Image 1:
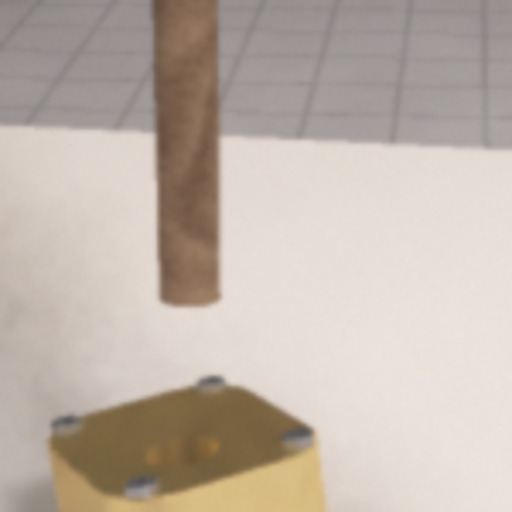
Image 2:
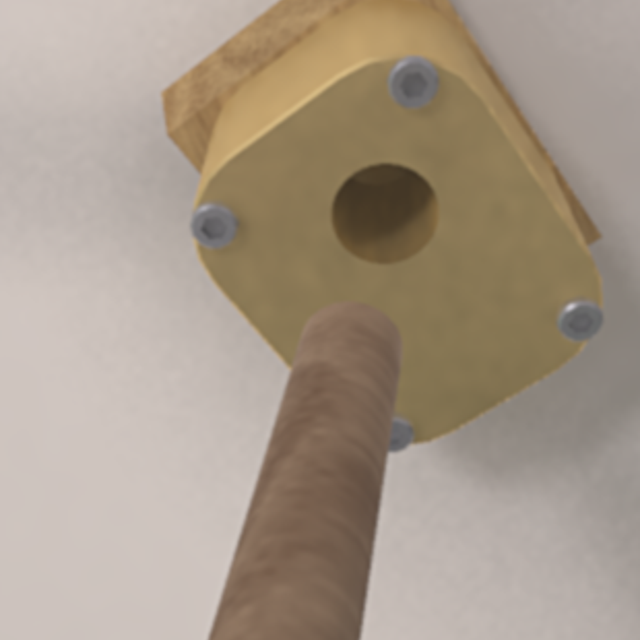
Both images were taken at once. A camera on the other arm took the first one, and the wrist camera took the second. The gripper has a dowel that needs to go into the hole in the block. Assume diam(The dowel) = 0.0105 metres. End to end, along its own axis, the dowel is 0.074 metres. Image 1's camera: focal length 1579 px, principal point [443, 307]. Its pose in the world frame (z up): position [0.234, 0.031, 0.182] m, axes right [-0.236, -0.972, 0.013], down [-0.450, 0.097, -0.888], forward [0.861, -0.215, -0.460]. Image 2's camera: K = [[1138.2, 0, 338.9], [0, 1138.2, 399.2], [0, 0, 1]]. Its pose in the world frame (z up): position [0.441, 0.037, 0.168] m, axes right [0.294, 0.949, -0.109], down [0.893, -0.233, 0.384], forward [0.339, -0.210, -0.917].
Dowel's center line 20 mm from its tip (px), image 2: [326, 460]
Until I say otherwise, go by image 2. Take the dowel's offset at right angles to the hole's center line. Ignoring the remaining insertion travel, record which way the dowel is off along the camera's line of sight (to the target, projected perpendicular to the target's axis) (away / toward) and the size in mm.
Away, 3 mm
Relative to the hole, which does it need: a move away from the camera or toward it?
toward
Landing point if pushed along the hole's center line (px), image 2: [347, 239]
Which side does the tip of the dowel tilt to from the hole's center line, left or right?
Right
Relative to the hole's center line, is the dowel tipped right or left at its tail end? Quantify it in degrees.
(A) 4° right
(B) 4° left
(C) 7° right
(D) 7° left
D
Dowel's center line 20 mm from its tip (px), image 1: [188, 183]
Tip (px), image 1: [189, 298]
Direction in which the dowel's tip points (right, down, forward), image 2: [0.12, -0.53, 0.84]
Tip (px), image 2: [351, 347]
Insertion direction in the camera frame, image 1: [0.09, 0.95, 0.30]
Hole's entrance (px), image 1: [182, 451]
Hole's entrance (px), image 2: [385, 214]
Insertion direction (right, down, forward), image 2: [-0.01, -0.53, 0.85]
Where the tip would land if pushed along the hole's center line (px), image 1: [211, 443]
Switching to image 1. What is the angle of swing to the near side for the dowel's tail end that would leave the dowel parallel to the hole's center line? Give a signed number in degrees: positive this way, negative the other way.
-2
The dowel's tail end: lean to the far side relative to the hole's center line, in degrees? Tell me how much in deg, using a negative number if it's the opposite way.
-2
